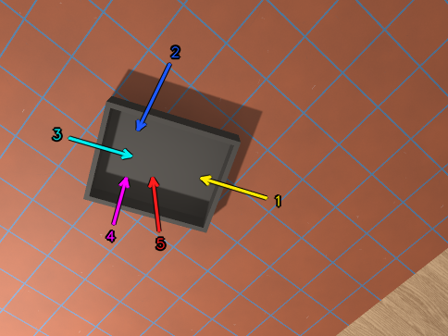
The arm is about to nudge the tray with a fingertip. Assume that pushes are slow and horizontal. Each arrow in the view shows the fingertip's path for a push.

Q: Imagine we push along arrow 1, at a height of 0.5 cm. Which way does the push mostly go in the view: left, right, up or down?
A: left

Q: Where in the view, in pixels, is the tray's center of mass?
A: [161, 165]

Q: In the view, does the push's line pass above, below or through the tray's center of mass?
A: Through it

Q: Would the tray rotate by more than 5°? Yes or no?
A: No
